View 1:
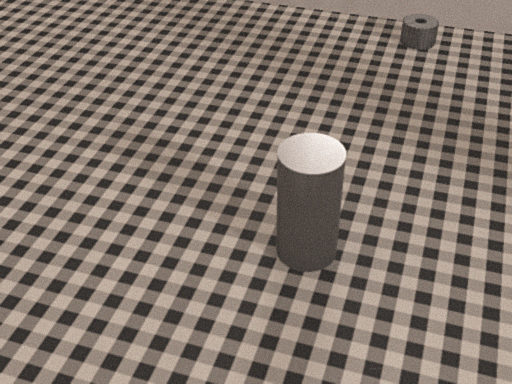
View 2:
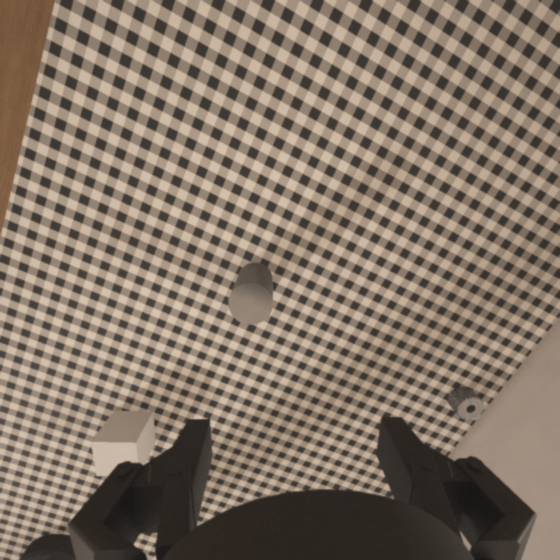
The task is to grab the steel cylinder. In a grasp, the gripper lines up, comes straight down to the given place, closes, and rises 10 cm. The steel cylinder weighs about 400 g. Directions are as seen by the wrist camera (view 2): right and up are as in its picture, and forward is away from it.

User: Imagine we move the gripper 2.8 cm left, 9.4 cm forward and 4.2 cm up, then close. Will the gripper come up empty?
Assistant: Yes.

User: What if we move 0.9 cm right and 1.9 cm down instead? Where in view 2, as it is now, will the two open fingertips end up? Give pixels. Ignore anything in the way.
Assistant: (235, 488) and (401, 485)

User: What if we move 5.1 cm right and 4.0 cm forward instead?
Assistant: (329, 396) and (449, 395)

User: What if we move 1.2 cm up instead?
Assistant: (211, 406) and (378, 405)

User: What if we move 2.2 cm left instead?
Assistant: (154, 438) and (322, 436)

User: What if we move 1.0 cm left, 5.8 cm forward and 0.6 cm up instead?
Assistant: (217, 373) and (327, 373)

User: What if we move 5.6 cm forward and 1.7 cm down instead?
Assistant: (234, 415) and (345, 414)

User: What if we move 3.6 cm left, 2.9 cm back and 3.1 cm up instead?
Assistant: (58, 385) and (288, 384)
